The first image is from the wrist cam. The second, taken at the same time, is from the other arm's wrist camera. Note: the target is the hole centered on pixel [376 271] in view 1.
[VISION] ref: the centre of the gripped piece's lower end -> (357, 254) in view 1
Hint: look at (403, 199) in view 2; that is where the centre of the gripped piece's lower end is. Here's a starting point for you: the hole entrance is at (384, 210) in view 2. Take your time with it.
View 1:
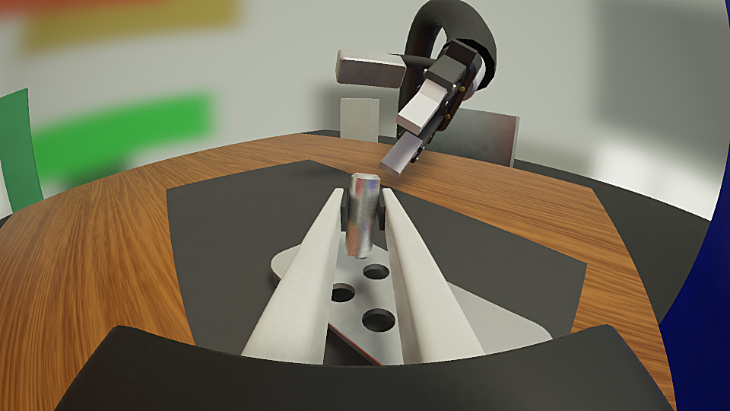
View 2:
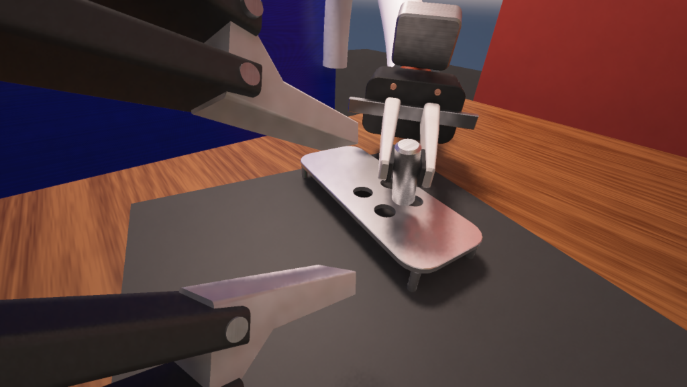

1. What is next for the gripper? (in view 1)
Swing the gripped piece's upper end 4 deg left and 11 deg toward the camera, pivoting on its lower end. Move the gripped piece 9.5 mm right and 0.7 mm away from the camera. Then push it straight in.
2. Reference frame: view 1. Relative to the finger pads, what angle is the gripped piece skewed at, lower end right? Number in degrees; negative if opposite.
-6
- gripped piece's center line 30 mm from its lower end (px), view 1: (364, 193)
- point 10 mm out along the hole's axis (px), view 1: (377, 254)
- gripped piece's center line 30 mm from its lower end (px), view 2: (407, 158)
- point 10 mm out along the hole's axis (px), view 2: (387, 197)
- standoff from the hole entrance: 10.1 mm
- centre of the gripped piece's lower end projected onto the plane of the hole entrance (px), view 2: (400, 212)
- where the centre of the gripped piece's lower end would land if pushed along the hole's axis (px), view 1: (357, 271)
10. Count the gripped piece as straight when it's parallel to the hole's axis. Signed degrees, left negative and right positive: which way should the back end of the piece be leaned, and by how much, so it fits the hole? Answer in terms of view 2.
+5°
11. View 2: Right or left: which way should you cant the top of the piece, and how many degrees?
Right, 5 degrees
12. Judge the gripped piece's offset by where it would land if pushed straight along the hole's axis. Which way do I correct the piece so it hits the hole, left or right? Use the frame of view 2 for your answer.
left
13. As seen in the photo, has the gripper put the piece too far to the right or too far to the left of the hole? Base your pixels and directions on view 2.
It has put it too far to the right.
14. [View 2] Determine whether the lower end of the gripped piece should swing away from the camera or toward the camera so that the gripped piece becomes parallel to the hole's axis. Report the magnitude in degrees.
toward, 11 deg
